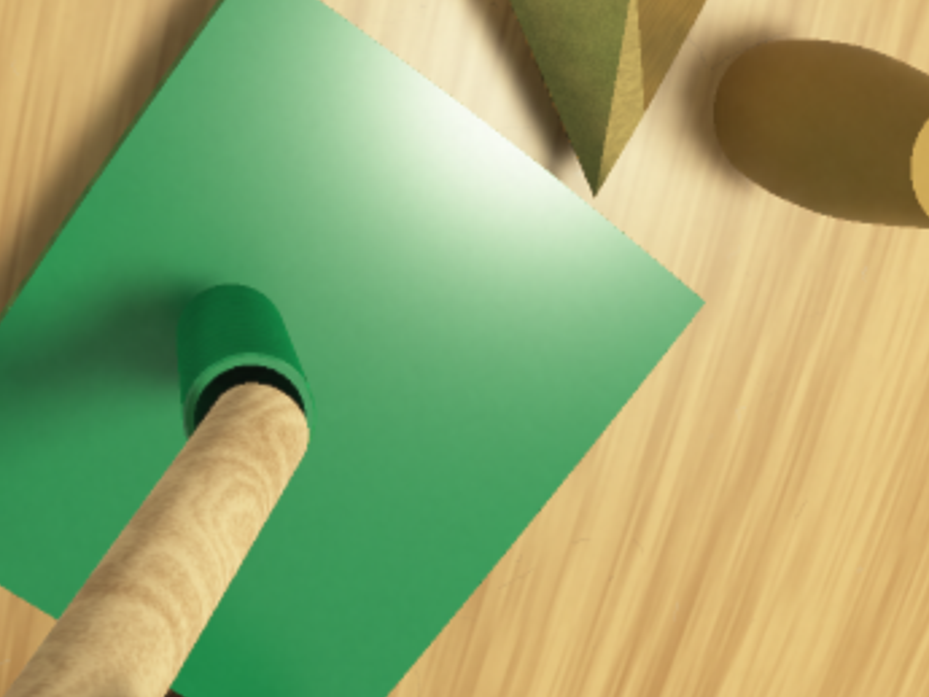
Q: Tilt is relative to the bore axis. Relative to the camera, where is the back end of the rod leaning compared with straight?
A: Away from the camera

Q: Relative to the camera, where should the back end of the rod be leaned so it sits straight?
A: Toward the camera

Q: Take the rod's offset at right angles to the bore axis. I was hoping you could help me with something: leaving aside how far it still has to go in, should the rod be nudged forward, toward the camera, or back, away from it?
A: forward

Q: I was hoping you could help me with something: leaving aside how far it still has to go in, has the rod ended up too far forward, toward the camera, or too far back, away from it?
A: back

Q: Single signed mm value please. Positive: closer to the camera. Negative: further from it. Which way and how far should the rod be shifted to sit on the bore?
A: 0.9

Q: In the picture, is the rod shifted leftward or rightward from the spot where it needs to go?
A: It's shifted rightward.

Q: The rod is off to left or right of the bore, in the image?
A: Right

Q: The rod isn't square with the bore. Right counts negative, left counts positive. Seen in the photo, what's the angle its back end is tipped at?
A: 23°

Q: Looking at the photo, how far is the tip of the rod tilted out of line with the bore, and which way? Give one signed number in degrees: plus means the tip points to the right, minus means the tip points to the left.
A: 23°

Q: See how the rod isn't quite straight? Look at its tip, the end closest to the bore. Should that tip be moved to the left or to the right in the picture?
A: Left
